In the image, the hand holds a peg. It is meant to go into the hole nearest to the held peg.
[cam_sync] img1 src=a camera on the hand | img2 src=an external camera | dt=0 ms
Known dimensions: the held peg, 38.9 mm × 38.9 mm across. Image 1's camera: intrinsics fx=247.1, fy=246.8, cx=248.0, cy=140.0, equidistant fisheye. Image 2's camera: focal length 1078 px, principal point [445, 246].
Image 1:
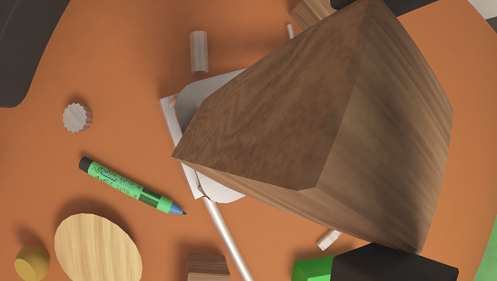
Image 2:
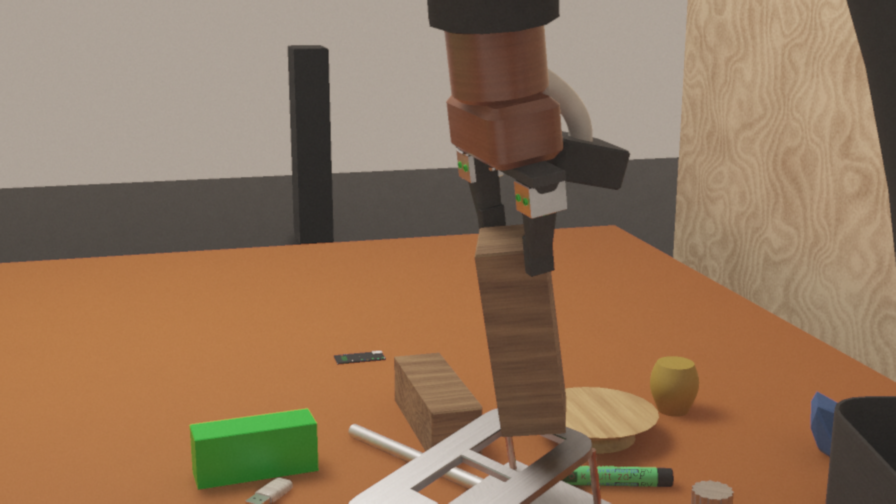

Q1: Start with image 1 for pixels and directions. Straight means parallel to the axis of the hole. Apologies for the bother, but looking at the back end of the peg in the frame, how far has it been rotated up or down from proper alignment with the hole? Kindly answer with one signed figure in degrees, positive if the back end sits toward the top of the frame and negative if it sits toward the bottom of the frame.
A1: +2°

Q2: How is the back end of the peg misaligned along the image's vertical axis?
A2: Tilted up

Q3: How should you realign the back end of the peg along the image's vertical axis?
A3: Tilt it down

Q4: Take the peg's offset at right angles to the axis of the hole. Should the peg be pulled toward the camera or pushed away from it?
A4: pushed

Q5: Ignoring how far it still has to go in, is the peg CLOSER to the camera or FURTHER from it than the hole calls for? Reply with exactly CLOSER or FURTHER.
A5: CLOSER

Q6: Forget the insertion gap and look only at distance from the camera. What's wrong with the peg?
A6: Too close to the camera.

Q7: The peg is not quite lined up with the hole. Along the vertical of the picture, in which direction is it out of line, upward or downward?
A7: Downward

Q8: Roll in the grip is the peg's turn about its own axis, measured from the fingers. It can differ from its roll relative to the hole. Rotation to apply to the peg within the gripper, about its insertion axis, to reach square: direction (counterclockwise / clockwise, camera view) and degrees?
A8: counterclockwise, 30°
